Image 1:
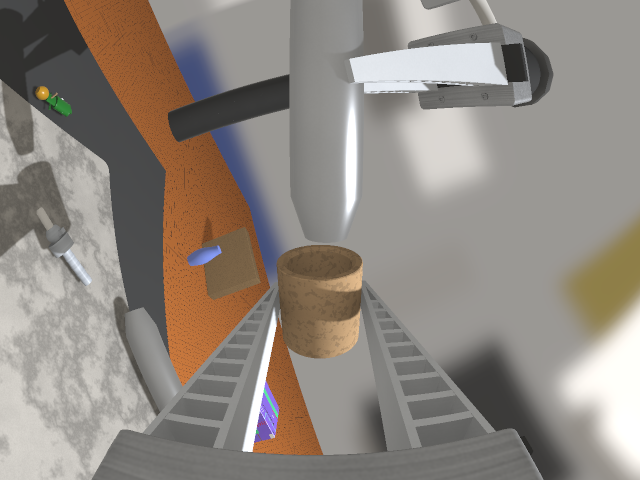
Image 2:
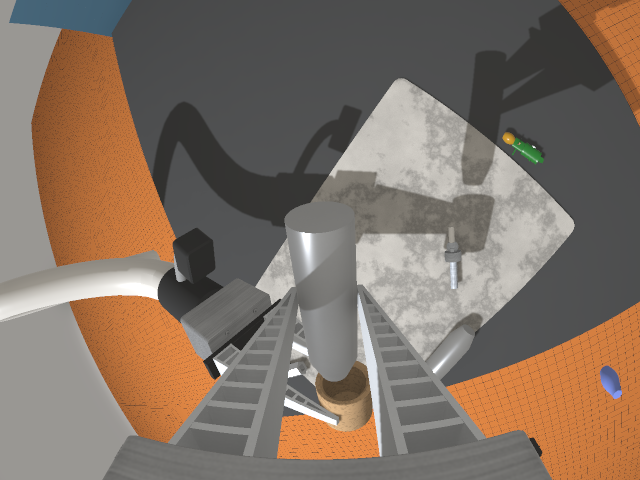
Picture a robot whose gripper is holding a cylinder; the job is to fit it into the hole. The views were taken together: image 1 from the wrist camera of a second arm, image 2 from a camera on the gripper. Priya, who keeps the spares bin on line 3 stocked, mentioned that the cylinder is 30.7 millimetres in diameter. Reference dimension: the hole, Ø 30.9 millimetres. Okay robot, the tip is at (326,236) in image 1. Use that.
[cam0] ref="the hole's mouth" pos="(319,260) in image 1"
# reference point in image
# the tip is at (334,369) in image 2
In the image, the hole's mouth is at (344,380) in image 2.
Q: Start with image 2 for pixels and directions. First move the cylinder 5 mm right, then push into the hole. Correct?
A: Yes. It's already straight, so go ahead.
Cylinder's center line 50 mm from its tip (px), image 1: (326,120)
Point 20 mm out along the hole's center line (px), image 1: (319,219)
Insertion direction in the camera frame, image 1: [0.01, 0.94, 0.35]
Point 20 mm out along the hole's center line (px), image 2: (342,363)
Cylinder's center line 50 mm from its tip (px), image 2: (329,319)
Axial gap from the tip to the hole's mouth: 14 mm
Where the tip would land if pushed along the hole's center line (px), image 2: (336,381)
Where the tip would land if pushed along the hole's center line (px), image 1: (326,264)
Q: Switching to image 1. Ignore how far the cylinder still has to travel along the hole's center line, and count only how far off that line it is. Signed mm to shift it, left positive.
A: 3 mm
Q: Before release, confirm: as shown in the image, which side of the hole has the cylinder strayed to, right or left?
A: Right
